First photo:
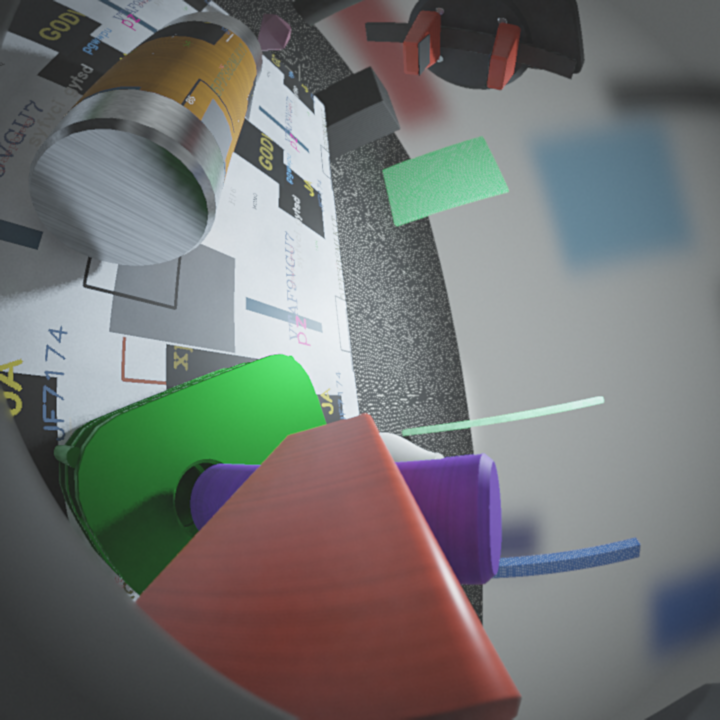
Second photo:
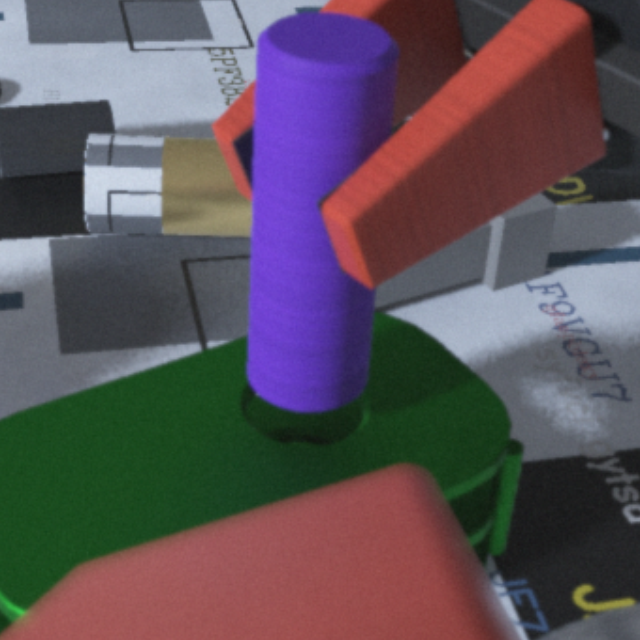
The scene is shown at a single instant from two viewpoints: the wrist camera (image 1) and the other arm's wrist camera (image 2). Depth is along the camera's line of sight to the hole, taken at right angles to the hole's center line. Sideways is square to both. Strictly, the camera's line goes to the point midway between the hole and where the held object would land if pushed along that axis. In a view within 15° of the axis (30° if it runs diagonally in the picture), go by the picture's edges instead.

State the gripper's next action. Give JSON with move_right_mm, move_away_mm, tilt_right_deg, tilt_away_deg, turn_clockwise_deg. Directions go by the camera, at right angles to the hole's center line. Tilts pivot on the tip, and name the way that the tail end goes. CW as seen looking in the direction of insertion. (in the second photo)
{"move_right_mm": 0.0, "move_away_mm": 0.0, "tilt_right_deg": 0, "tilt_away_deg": 0, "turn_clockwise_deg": 0}

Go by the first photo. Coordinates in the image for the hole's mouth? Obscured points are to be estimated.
x=210, y=501

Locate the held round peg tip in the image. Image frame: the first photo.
x=221, y=503

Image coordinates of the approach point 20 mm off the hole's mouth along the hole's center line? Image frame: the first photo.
x=256, y=509

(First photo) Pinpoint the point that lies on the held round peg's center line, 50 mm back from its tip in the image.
x=391, y=521

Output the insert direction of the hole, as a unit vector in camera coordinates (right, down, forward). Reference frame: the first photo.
[-0.87, 0.19, 0.45]

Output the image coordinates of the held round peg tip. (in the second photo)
x=307, y=379

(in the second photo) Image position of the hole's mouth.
x=305, y=402

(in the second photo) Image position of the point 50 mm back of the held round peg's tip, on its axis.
x=322, y=144

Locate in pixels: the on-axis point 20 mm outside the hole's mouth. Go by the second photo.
x=311, y=318

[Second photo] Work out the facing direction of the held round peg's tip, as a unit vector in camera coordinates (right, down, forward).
[-0.10, 0.81, 0.58]

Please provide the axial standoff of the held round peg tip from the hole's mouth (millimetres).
5.8 mm

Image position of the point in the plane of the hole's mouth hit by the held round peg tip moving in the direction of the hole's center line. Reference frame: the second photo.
x=306, y=402

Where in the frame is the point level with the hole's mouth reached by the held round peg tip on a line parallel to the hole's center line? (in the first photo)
x=210, y=501
